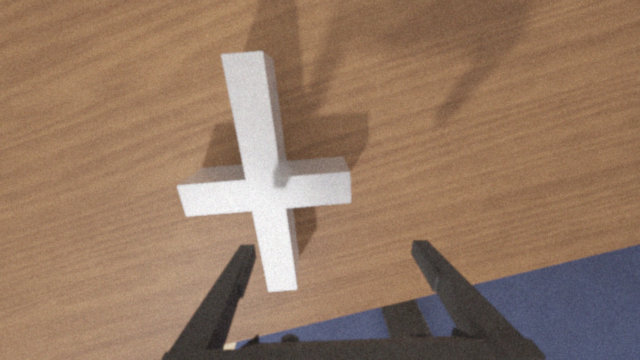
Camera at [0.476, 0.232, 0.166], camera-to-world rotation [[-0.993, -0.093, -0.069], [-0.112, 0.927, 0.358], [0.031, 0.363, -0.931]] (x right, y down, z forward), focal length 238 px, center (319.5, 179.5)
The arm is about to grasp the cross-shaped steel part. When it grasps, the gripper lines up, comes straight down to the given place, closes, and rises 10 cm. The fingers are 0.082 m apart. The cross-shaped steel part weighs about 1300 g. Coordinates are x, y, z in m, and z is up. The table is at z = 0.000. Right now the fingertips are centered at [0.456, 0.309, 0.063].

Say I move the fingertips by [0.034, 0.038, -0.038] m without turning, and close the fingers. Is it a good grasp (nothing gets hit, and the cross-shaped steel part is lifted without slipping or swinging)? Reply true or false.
false
